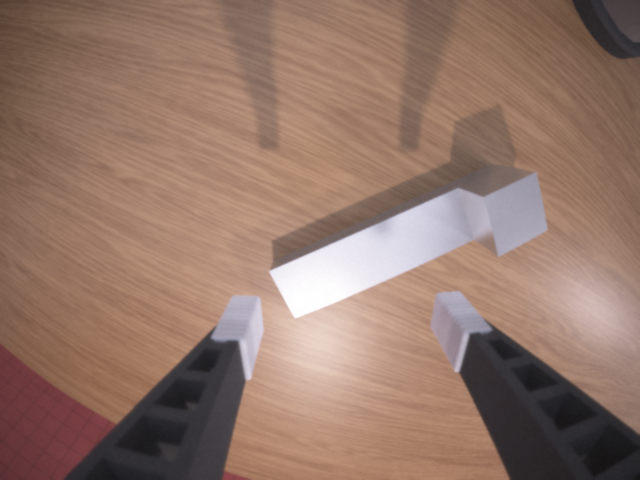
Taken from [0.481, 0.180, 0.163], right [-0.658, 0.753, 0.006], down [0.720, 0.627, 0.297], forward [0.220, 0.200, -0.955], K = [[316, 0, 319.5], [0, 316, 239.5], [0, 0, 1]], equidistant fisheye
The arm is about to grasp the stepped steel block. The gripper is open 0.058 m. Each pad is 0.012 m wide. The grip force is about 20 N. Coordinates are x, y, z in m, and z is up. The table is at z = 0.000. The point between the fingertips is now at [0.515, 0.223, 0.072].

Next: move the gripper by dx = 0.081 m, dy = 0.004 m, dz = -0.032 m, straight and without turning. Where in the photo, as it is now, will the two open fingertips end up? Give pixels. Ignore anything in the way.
[192, 380] and [297, 386]

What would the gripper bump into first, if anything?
Nothing
